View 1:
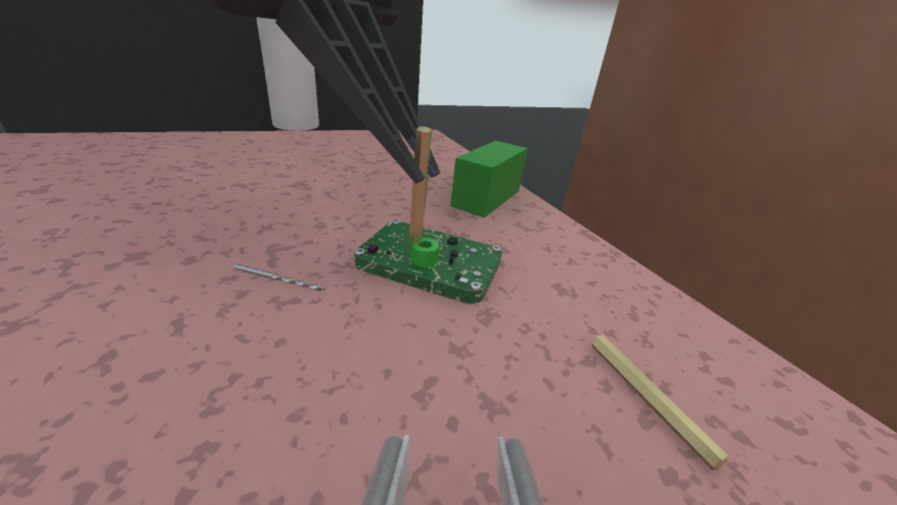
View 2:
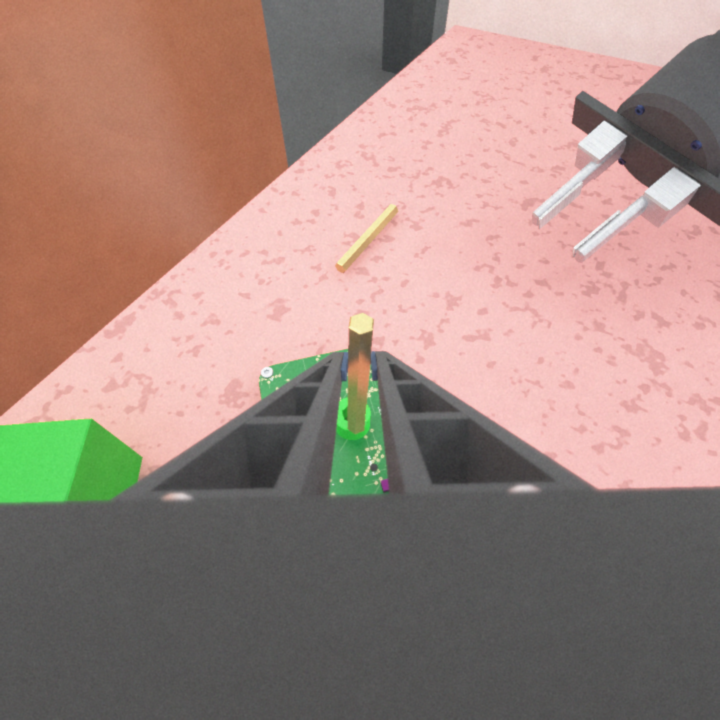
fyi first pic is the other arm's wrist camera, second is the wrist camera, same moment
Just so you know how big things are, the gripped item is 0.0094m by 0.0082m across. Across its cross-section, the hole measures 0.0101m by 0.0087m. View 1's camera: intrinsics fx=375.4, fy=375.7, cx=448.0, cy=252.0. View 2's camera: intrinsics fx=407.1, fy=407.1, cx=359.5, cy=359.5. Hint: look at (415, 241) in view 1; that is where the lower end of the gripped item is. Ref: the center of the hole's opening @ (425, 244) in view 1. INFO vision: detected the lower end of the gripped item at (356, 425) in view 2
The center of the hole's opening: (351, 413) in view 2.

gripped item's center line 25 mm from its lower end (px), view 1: (418, 208)
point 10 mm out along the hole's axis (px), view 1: (426, 231)
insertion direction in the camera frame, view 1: [-0.10, 0.85, 0.51]
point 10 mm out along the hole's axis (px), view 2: (351, 403)
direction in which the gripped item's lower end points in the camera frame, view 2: [-0.03, 0.59, 0.81]
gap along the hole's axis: 0 mm
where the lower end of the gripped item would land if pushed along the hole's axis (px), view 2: (356, 426)
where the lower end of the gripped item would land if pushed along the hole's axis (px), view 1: (415, 241)
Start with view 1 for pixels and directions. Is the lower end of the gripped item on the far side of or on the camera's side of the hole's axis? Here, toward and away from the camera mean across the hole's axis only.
far side
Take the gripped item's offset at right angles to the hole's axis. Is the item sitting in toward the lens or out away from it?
out
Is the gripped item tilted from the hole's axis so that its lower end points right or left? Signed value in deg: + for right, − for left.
-1
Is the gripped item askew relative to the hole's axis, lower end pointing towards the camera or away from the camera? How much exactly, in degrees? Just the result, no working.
3° away
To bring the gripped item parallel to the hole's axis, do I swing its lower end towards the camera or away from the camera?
towards
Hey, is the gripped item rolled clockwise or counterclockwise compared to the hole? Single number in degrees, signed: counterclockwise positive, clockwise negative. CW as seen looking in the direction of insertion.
-20
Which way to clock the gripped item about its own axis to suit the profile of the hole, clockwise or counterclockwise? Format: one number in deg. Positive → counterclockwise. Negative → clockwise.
20
